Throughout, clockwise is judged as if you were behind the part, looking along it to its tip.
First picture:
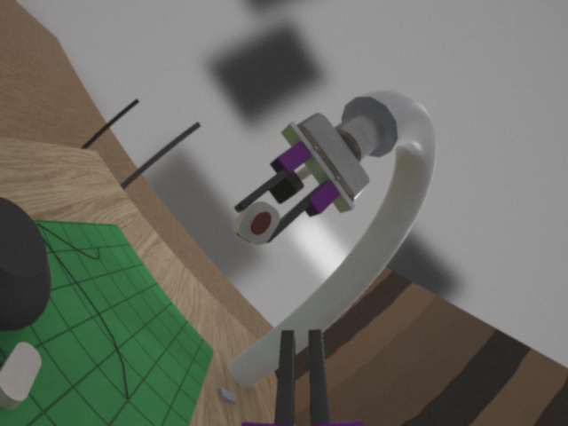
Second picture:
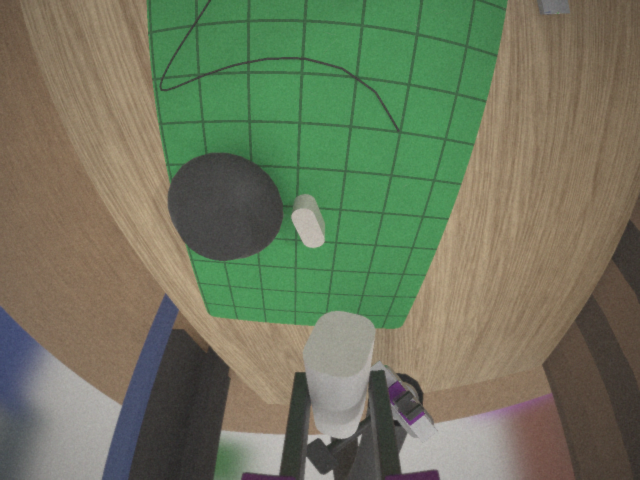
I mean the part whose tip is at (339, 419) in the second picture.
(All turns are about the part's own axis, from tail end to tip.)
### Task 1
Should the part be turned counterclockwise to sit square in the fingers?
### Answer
yes
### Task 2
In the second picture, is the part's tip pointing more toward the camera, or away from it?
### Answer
away
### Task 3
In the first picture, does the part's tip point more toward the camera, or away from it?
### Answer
toward
